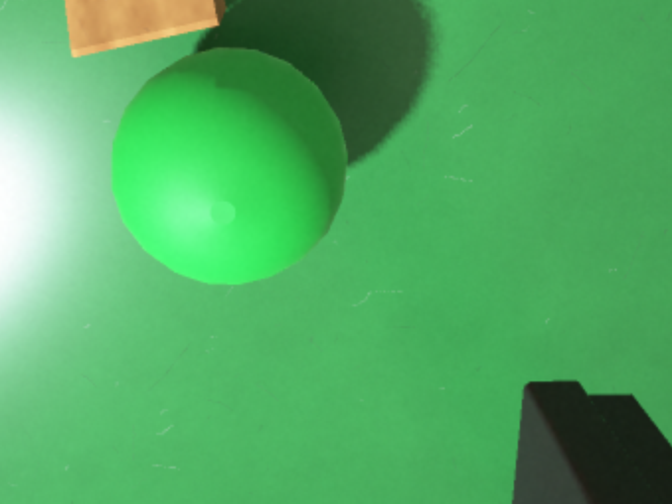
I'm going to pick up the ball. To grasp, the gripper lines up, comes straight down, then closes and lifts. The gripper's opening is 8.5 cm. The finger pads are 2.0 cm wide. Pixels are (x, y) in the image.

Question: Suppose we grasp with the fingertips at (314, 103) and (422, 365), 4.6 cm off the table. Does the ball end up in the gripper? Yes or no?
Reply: No
